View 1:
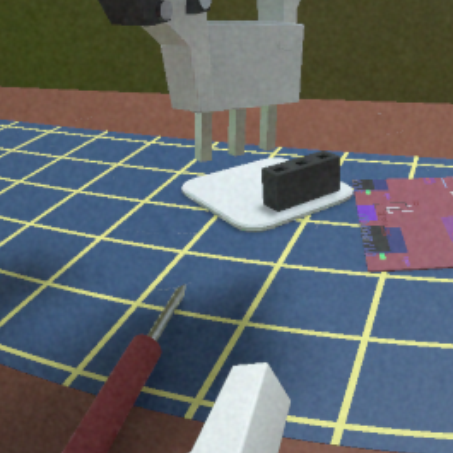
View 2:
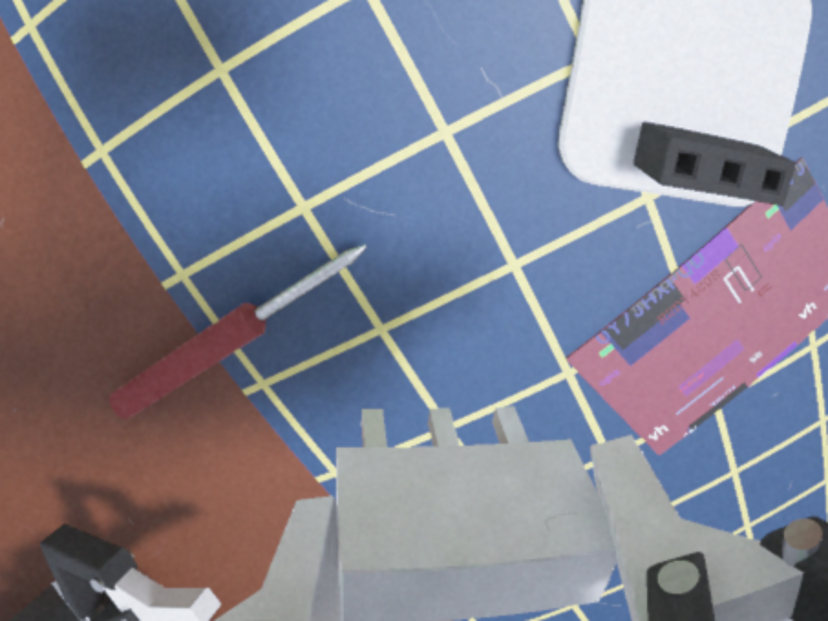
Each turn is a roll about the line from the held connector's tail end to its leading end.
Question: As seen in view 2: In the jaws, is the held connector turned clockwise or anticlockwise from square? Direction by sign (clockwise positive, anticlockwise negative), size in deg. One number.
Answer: 20.8
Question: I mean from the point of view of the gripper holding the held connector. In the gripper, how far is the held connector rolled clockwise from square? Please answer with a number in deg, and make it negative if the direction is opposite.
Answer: 20.8
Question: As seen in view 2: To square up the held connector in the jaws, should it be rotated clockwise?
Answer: no
